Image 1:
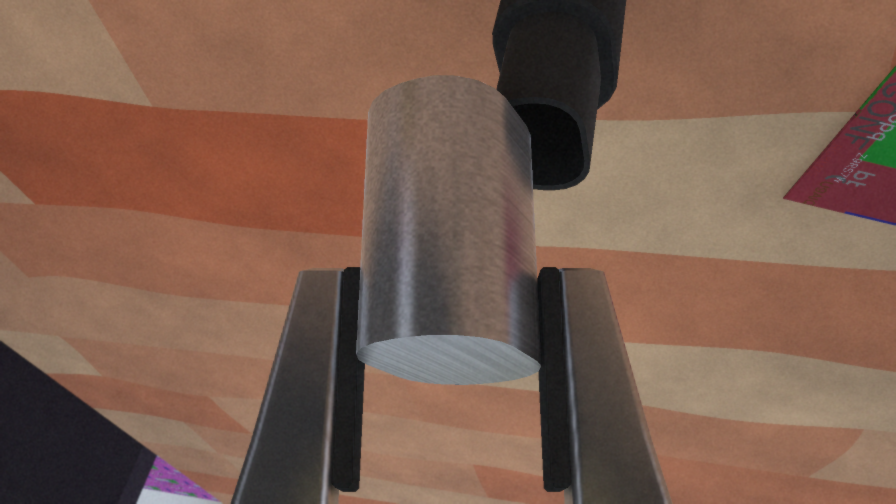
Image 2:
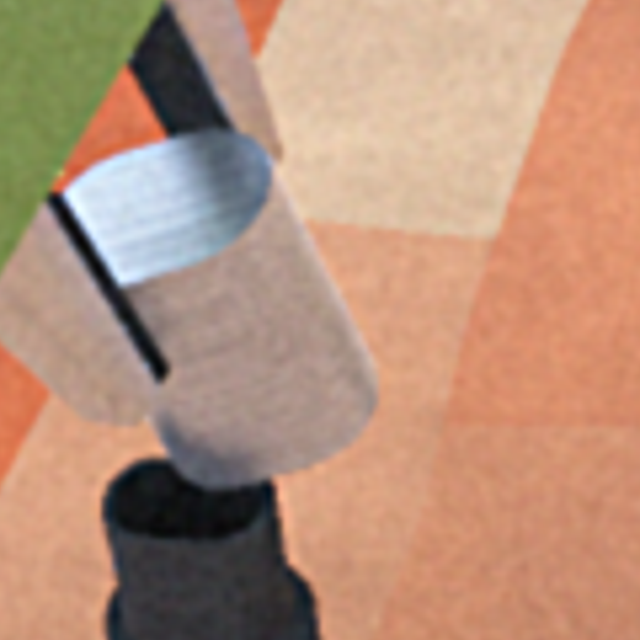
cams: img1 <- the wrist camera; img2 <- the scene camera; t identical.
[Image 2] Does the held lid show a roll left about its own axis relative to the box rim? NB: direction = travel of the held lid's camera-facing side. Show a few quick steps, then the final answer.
Across its leading end, its midline runs from x=170, y=442 to x=379, y=383
Matched to the box rim, that would run from x=172, y=425 to x=379, y=400
So it's rolled about 11° right
Answer: No
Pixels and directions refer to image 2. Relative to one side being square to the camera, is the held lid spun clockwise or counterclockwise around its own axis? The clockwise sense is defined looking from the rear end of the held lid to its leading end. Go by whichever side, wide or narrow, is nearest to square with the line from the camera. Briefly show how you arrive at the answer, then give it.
Across its leading end, its midline runs from x=170, y=442 to x=379, y=383
Square to the camera, that would run from x=176, y=469 to x=371, y=357
So it's rolled about 20° clockwise
Answer: Clockwise
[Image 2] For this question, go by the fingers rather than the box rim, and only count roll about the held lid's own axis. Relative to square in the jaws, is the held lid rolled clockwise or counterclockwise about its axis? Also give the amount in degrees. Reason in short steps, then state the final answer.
Across its leading end, its midline runs from x=170, y=442 to x=379, y=383
Square in the fingers, that would run from x=180, y=402 to x=371, y=424
So it's rolled about 27° counterclockwise
Answer: 27° counterclockwise
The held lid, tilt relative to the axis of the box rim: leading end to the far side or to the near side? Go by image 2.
Far side
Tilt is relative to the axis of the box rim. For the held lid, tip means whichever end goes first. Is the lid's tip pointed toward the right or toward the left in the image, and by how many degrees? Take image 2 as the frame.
Toward the right, 16°
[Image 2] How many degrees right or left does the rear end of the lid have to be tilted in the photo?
16° right.
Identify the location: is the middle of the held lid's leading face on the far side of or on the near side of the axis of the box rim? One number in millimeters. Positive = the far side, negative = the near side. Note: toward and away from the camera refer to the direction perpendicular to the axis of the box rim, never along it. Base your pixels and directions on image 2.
8.2
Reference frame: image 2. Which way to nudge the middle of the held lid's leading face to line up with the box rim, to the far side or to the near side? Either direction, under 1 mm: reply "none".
Near side
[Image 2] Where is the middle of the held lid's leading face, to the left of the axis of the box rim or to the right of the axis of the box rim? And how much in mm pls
11.4 mm right
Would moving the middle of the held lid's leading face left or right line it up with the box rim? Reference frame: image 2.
Left
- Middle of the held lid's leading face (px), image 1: x=451, y=127
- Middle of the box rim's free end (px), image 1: x=540, y=147
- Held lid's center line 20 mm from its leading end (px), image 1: x=451, y=255
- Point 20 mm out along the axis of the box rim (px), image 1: x=521, y=254
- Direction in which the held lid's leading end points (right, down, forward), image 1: [0.00, -0.93, 0.37]
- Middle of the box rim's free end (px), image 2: x=188, y=499
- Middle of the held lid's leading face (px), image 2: x=273, y=413
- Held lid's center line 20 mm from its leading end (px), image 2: x=209, y=300
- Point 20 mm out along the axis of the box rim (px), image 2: x=164, y=370
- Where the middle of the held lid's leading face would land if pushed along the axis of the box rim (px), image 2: x=277, y=436
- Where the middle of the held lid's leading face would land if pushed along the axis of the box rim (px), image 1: x=456, y=109
